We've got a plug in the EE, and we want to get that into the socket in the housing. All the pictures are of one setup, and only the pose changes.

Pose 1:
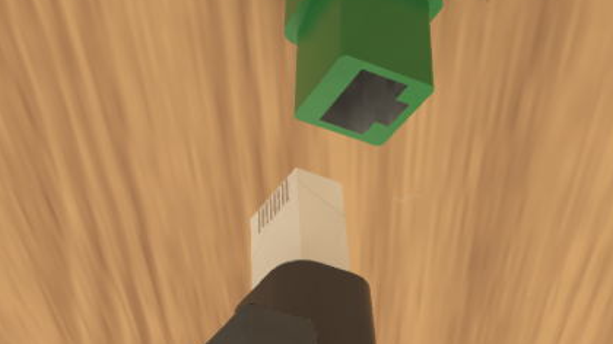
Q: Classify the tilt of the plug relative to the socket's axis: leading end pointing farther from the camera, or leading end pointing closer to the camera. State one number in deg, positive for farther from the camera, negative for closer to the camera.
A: 4
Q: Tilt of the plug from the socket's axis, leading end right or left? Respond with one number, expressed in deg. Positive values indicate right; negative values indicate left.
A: -4
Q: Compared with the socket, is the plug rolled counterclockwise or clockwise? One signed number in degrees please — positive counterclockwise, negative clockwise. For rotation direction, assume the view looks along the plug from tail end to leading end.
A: -4

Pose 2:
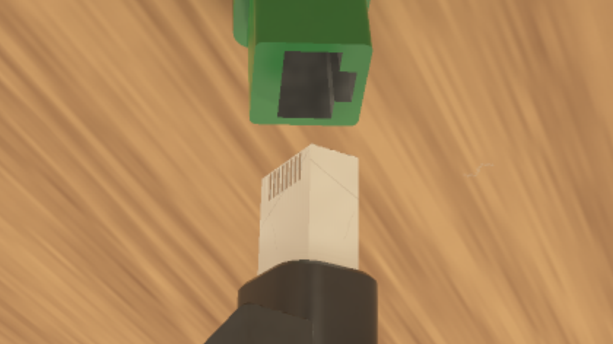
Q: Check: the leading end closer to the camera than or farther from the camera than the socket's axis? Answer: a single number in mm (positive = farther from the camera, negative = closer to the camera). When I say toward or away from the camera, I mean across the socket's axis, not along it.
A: 3.4
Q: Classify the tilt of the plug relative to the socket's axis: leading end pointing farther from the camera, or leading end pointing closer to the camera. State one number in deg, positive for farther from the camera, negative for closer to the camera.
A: -13
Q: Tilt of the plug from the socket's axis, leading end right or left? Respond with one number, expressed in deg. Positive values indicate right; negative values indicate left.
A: 5
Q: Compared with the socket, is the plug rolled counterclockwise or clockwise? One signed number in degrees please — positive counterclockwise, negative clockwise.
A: -26

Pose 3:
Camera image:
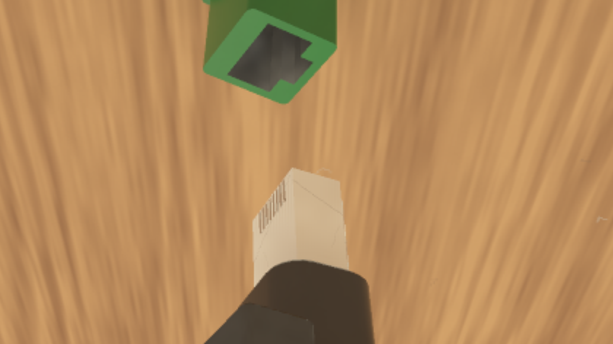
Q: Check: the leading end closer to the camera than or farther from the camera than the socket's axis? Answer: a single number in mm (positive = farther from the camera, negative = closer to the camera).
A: 0.3
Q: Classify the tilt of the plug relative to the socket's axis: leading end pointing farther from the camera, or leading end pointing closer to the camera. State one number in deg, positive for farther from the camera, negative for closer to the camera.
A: 3
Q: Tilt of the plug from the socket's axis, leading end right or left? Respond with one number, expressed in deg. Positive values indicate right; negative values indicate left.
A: -4
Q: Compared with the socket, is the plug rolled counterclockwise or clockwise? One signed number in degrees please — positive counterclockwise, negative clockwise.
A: 4

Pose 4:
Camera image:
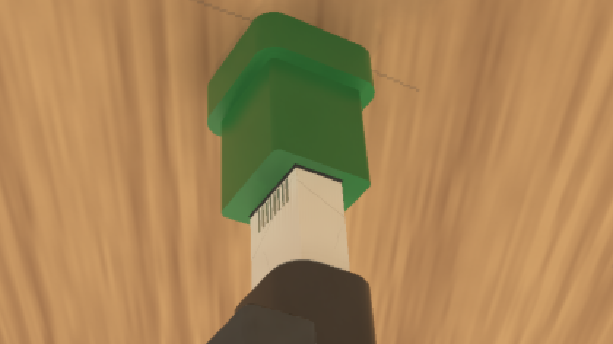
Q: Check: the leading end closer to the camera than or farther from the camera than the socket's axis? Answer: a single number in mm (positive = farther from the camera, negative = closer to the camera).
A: 0.0
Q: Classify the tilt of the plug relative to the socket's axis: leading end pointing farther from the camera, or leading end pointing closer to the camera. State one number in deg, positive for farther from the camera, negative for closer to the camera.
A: 0
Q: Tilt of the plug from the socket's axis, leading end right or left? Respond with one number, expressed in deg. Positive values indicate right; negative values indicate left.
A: 0
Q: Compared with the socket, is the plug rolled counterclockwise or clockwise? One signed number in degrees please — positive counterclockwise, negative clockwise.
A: 0

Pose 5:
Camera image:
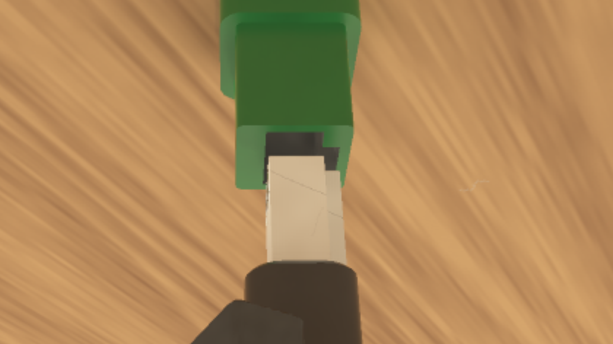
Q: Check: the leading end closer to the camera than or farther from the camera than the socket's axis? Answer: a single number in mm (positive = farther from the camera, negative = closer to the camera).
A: -0.1
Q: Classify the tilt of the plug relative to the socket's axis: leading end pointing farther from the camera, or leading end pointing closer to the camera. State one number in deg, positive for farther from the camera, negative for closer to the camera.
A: 0
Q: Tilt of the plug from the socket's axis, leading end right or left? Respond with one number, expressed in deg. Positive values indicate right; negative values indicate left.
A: 0
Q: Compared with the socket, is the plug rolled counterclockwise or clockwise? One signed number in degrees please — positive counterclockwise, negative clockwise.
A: 0

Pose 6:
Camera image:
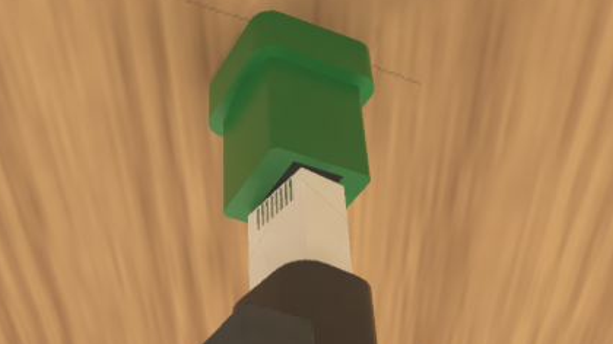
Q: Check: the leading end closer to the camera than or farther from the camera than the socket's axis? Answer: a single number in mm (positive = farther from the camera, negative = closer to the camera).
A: 0.0
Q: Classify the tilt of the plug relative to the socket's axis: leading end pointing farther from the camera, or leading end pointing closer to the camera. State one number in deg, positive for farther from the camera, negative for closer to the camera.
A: 0
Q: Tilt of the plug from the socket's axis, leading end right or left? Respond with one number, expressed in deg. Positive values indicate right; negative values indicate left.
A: 0
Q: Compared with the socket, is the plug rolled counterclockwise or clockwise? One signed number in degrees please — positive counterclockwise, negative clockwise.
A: -8

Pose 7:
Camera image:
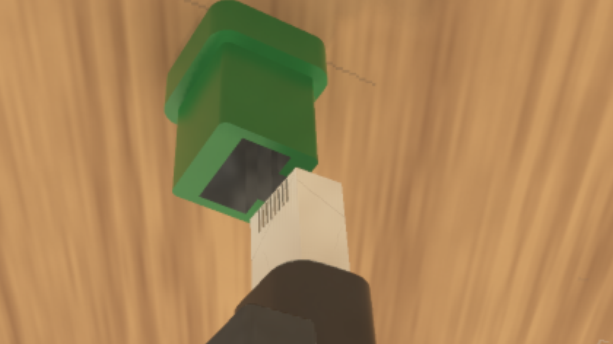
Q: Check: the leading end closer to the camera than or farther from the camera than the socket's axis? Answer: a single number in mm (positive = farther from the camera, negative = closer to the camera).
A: 1.0
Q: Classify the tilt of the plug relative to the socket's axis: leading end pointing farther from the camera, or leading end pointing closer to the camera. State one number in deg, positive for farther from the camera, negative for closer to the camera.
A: -5
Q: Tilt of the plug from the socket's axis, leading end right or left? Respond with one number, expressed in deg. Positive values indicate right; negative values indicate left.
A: -1
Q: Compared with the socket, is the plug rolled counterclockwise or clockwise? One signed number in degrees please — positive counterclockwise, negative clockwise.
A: 0

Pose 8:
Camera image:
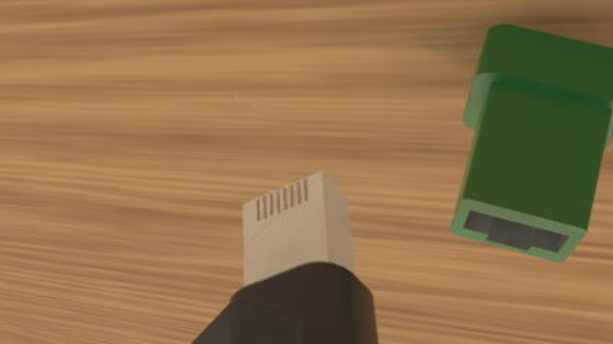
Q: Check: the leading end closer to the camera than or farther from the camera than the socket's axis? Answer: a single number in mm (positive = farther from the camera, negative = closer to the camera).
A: 1.4
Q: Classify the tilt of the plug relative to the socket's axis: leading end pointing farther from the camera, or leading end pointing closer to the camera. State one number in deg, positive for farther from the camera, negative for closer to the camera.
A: 21
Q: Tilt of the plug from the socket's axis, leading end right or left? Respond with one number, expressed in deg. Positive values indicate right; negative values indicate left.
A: -18
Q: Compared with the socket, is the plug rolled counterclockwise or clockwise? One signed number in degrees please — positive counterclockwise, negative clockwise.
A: 33
